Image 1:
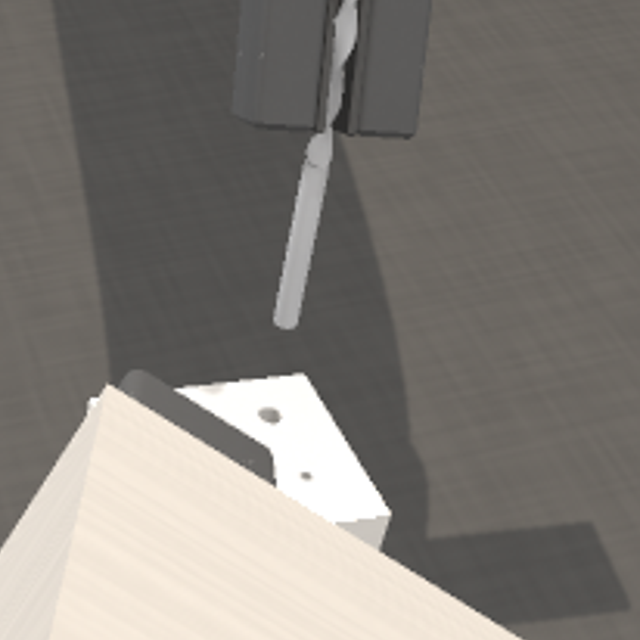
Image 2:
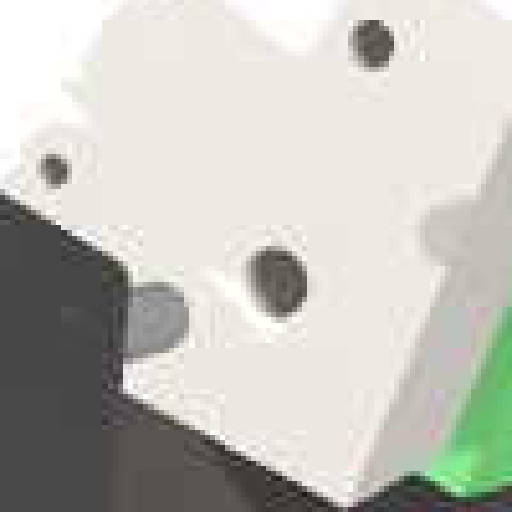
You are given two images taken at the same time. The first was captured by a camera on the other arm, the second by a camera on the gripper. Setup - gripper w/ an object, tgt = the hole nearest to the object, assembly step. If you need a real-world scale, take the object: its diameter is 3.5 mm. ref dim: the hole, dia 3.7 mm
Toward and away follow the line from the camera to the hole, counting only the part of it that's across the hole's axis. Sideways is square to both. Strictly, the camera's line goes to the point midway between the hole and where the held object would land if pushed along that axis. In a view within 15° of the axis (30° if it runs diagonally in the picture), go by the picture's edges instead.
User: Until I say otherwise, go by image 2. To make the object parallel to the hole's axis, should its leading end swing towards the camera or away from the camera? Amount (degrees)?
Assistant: Unclear from this view: somewhere between 6° towards and 22° away. I'd look again from closer, or from another side.

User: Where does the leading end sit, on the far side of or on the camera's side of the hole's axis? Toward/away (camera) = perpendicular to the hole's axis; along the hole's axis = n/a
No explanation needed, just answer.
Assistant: camera's side

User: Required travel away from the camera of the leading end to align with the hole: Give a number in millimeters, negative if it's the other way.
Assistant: 1.0
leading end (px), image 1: (285, 323)
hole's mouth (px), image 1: (270, 415)
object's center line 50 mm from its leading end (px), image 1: (347, 11)
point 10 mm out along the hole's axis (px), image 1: (283, 364)
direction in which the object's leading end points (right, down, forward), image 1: [-0.13, 0.71, 0.69]
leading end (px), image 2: (160, 316)
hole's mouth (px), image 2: (274, 283)
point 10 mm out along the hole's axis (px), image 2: (203, 309)
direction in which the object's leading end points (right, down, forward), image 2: [0.35, -0.03, 0.93]
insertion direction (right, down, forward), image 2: [0.36, -0.07, 0.93]
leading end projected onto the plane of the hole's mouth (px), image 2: (287, 268)
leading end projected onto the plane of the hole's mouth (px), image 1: (263, 414)
